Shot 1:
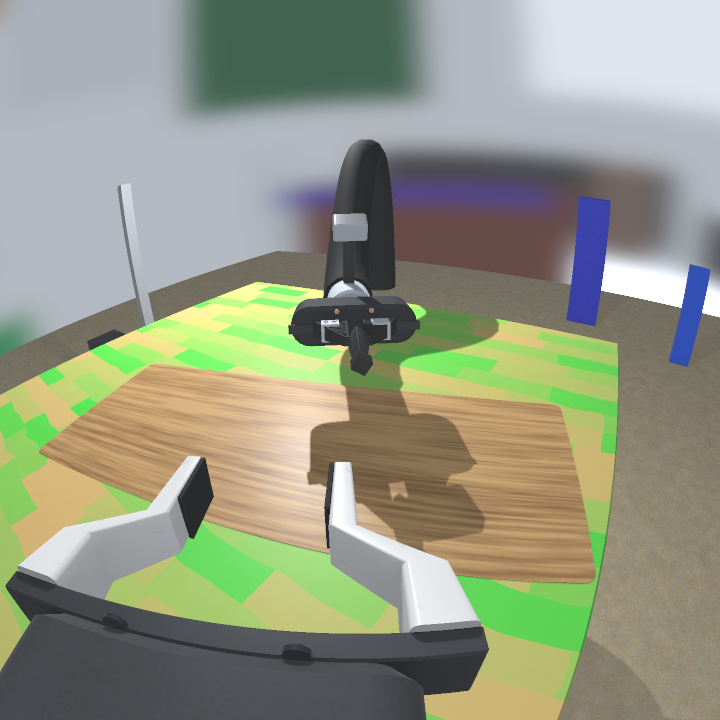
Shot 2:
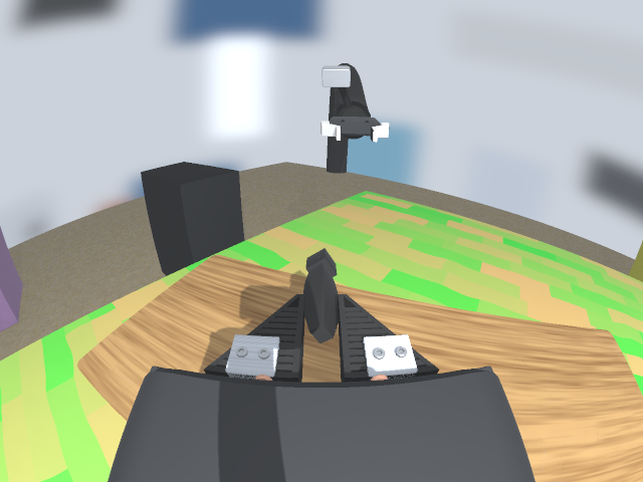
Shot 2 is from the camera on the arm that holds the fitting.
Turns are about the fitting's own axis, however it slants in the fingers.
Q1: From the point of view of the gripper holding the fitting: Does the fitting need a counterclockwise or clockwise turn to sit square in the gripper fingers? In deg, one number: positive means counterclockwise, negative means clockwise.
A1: -32

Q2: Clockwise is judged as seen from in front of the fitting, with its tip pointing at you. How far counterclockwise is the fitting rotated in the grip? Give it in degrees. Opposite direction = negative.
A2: -32

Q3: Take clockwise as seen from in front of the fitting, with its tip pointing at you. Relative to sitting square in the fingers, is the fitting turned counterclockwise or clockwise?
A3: clockwise
